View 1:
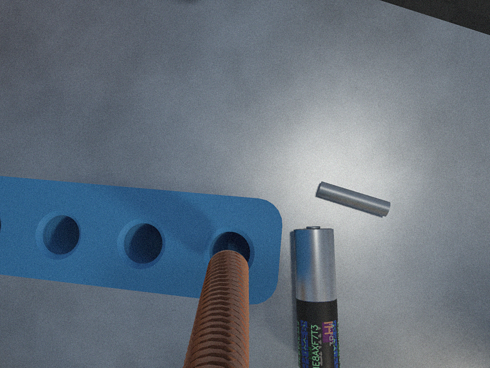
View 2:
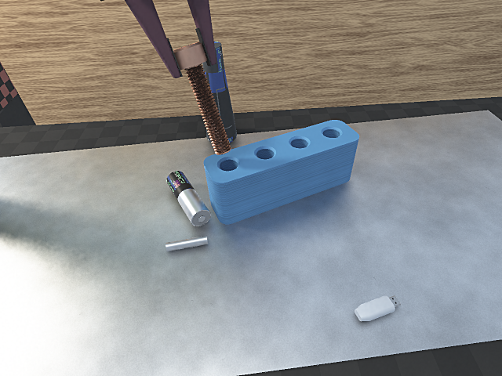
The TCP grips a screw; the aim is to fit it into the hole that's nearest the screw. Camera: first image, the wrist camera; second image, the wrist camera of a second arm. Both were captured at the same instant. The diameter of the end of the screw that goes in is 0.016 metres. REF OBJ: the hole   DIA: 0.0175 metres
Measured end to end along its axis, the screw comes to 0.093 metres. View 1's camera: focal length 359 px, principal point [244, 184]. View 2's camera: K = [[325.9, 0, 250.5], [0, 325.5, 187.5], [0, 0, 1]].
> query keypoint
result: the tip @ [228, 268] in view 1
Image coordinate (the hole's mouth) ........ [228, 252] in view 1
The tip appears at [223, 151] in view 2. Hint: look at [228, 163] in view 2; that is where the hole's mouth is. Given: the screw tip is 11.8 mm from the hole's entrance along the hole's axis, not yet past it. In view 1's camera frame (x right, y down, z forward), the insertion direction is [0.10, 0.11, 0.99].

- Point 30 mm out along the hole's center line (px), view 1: [215, 260]
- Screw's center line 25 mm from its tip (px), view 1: [223, 304]
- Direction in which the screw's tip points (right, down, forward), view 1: [0.01, -0.23, 0.97]
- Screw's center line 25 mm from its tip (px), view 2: [214, 126]
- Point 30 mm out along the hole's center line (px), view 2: [225, 136]
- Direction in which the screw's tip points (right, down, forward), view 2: [0.28, 0.85, 0.45]
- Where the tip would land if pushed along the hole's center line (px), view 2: [224, 161]
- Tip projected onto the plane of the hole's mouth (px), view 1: [232, 264]
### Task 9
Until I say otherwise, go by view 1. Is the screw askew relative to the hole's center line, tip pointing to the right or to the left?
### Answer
Left
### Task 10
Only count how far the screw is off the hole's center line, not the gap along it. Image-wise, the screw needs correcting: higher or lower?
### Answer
Higher
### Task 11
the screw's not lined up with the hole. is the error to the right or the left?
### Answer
to the right
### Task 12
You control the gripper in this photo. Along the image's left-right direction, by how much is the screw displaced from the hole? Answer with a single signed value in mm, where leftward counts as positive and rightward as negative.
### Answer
-1.5 mm
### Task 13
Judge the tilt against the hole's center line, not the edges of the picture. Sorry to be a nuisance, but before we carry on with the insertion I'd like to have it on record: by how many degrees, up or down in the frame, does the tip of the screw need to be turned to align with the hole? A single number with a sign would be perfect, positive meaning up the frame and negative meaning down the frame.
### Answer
-20°
